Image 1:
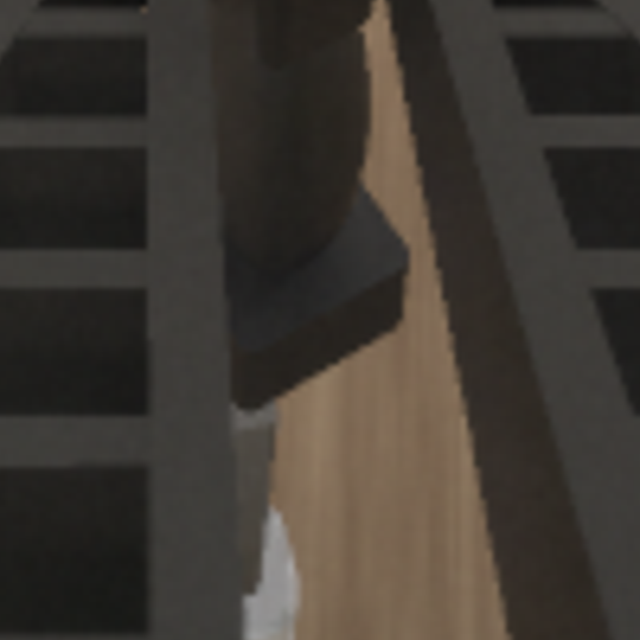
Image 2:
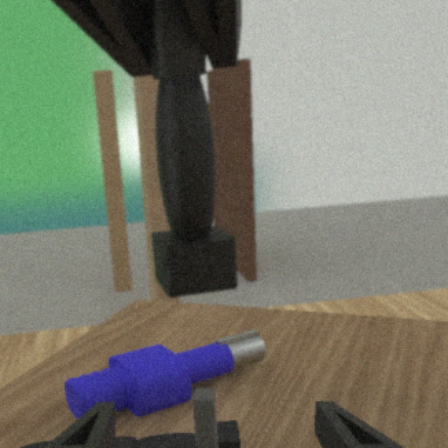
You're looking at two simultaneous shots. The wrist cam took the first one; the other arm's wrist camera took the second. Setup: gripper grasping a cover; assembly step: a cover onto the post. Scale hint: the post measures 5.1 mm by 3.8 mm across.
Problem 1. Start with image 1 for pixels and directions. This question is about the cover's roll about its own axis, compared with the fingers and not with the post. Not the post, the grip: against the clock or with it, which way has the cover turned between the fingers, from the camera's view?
against
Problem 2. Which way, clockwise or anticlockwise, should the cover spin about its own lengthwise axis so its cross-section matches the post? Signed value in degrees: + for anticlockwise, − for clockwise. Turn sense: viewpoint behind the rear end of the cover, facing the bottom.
-18.9
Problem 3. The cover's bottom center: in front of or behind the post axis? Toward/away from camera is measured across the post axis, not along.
In front
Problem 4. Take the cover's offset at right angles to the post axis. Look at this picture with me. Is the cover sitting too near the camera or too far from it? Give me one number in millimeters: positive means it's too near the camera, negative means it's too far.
+3.1 mm
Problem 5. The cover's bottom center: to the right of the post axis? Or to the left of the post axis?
Right
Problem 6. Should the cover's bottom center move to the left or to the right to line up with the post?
Left
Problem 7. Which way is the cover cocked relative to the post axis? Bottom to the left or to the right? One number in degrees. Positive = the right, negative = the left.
0.8
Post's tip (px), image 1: [244, 391]
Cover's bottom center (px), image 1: [268, 283]
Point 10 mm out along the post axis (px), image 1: [249, 322]
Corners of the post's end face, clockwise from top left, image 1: [208, 360], [262, 349], [280, 422], [224, 433]
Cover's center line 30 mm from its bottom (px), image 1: [284, 17]
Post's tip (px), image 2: [204, 394]
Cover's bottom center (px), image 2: [194, 283]
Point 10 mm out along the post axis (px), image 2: [201, 343]
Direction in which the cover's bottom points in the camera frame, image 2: [0.08, 0.95, 0.30]
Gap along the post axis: 21.9 mm
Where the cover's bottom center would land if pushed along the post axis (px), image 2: [202, 402]
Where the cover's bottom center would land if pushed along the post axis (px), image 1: [253, 438]
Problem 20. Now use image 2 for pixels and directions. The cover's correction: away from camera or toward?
Away from the camera.
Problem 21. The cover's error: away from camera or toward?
Toward the camera.
